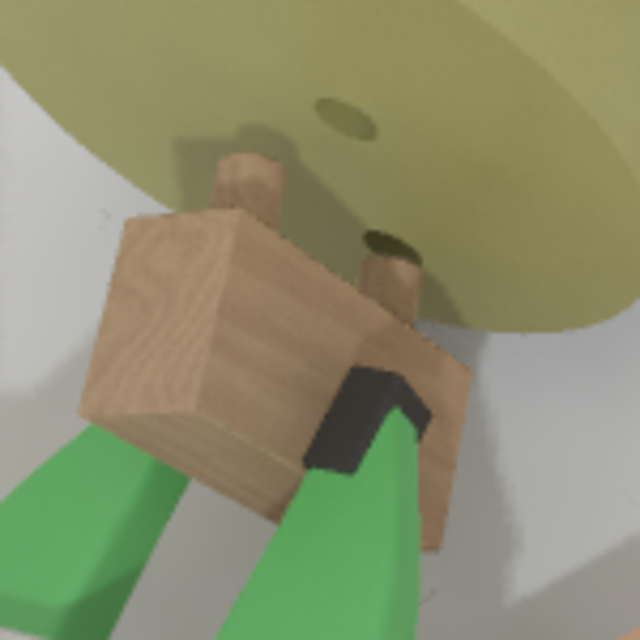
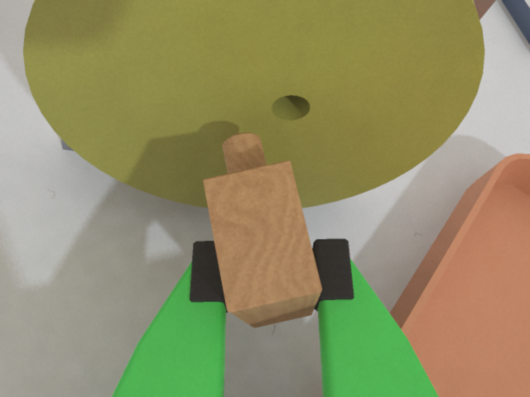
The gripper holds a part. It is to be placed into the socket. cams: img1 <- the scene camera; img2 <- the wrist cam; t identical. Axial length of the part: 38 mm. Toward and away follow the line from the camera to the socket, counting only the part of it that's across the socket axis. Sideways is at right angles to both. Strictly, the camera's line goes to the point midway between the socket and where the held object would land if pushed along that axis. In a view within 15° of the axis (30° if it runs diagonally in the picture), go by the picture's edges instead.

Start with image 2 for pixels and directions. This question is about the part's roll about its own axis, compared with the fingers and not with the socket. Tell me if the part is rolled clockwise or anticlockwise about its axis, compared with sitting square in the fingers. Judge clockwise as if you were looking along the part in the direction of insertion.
Anticlockwise

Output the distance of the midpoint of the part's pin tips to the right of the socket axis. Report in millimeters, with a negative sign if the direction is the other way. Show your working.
Leading end at (247, 167), socket at (270, 148)
Gap along the axis ≈ 4.3 mm
Pushed straight in, it lands at (247, 153)
Its miss has a component of 22.9 px to the left
Scale that way ≈ 3.87 px/mm
Offset = 22.9 / 3.87 = 5.9 mm
So: -5.9

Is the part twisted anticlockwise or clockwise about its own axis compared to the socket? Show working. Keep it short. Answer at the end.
Across its leading end, its midline runs from (231, 170) to (263, 163)
Matched to the socket, that would run from (232, 168) to (263, 166)
So it's rolled about 20° anticlockwise
So: Anticlockwise

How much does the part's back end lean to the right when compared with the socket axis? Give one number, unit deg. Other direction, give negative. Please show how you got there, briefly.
Leading end at (247, 167)
30 mm back along its center line: (272, 281)
If it were straight, that would be at (246, 278)
The difference has a component of 25.9 px to the right
At about 4.32 px/mm, that's 25.9 / 4.32 = 6.0 mm
Its back end leans asin(6.0 / 30) = 12° that way, so its leading end points to the left
So: 12

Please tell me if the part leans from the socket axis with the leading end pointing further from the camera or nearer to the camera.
Nearer

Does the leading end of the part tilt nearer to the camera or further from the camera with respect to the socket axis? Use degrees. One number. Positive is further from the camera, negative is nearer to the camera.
-10

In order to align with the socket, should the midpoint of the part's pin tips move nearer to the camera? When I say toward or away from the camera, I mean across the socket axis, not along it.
Yes

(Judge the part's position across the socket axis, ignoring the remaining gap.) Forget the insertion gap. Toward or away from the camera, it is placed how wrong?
Too far away from the camera
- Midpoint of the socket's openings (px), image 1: (370, 187)
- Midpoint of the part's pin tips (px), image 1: (325, 216)
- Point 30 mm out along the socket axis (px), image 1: (265, 379)
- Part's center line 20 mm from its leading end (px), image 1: (295, 358)
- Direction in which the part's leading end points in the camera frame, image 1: [0.11, -0.90, 0.43]
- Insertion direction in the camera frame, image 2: [-0.01, -0.87, 0.49]
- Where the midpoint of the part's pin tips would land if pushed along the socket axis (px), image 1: (340, 190)

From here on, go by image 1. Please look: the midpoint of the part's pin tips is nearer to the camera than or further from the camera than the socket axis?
Further

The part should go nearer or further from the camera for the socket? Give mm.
Nearer, 5.4 mm.
